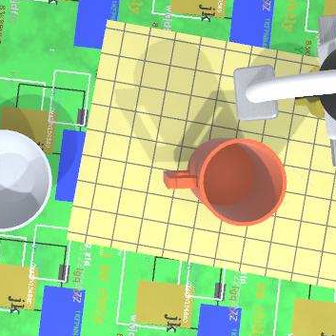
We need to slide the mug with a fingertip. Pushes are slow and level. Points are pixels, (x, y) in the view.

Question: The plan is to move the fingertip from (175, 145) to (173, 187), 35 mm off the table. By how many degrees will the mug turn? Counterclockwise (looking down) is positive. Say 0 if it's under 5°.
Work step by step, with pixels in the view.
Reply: In the view, it goes mostly down.
The center of mass is at (224, 176).
The push's line passes left of the center of mass.
Pushing down, left of the center of mass, turns it counterclockwise.
Answer: 34
